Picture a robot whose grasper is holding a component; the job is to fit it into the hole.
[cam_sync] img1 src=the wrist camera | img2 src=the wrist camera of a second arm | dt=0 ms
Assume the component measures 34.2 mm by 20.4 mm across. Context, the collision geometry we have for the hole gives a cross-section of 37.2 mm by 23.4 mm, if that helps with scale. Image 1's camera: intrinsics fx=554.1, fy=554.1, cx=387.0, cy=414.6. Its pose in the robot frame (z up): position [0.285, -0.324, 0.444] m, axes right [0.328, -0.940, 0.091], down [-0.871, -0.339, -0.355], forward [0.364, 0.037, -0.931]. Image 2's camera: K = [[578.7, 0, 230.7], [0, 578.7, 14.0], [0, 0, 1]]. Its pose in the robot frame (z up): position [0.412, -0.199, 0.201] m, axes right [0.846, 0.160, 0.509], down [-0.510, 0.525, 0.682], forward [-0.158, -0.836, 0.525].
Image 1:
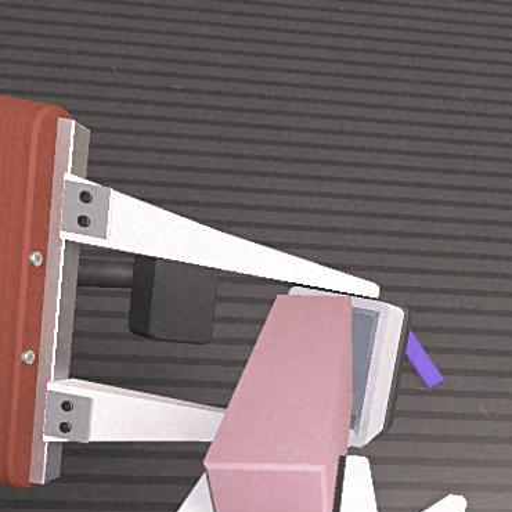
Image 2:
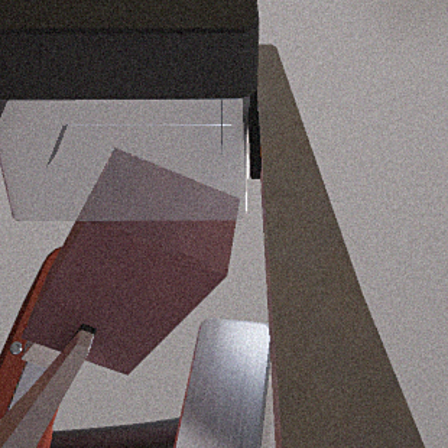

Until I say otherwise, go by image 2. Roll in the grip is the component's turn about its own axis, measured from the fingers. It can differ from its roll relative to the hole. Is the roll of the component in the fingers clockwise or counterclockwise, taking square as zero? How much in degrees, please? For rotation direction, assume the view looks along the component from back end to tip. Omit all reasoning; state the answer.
0 degrees

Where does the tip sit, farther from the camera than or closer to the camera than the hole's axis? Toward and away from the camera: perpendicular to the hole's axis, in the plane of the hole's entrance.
Closer

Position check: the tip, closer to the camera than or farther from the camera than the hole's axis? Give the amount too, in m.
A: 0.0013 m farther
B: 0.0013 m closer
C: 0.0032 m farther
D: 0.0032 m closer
B

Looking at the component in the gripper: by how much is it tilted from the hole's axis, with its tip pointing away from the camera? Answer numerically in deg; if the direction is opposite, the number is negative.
-18

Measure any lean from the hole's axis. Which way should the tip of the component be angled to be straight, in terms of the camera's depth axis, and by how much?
Away from the camera, 18°

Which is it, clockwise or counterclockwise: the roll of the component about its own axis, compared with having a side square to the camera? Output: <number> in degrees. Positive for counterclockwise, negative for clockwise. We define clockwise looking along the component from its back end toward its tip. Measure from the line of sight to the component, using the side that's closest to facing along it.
-18

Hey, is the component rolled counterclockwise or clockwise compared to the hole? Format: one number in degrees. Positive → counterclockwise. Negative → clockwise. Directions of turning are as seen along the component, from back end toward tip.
+7
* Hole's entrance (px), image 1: (327, 367)
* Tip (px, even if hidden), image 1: (317, 349)
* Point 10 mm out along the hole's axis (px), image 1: (318, 369)
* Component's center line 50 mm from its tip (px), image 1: (293, 452)
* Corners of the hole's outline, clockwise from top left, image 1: (301, 303), (372, 316), (352, 431), (284, 416)
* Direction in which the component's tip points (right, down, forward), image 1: [0.00, -0.56, 0.83]
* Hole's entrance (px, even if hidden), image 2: (139, 164)
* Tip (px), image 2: (169, 207)
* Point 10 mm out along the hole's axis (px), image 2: (142, 197)
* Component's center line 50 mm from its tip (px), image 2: (109, 290)
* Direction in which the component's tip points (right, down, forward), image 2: [0.41, -0.68, -0.61]
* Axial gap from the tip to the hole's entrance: 0.0130 m
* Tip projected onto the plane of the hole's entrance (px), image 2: (167, 164)
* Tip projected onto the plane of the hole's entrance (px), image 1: (329, 348)

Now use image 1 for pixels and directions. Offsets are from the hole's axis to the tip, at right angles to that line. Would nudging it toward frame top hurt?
Yes

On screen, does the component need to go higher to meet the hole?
No

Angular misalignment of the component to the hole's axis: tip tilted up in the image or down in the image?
Up

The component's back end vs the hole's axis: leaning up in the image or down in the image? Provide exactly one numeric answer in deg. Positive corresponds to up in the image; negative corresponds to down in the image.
-27
